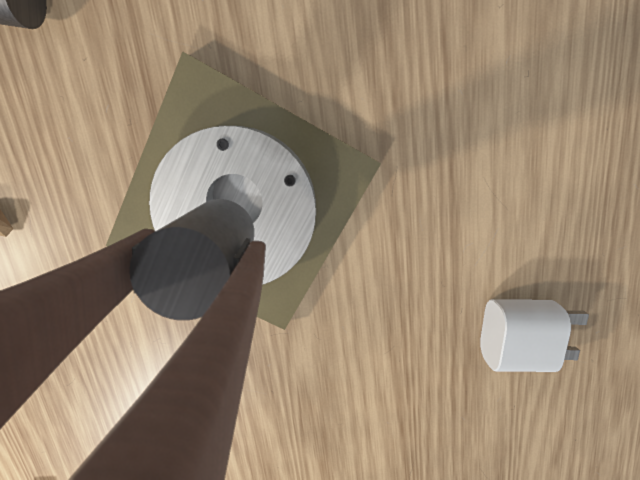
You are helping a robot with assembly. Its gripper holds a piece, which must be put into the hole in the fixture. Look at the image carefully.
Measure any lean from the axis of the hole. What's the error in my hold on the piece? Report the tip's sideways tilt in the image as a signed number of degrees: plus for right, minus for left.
-2.4°
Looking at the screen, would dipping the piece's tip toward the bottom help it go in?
No
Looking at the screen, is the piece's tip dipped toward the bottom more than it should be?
Yes
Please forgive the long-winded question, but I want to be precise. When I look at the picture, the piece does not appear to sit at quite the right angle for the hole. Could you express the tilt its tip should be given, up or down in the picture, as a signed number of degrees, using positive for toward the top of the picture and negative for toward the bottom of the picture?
+3.3°
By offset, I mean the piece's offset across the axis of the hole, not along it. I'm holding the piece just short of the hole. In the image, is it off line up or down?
down
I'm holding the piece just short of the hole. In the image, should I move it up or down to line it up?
up
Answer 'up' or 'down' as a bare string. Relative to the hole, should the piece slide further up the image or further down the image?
up
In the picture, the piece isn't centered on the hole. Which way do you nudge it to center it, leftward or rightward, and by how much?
Leftward, 1 mm
